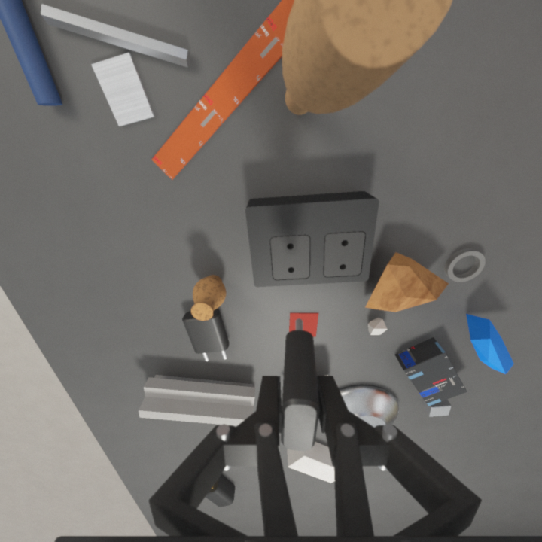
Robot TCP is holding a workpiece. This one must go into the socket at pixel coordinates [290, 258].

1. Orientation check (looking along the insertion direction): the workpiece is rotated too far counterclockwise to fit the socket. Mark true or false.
False
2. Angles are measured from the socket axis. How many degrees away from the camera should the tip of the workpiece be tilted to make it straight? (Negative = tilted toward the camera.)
-2°
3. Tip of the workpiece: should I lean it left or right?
Left.
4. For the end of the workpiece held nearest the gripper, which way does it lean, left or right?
left
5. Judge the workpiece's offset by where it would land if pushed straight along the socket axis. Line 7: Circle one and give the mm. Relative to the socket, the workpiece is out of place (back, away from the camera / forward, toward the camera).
Back, away from the camera, 28.6 mm
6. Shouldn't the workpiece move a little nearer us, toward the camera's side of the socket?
Yes
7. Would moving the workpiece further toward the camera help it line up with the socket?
Yes
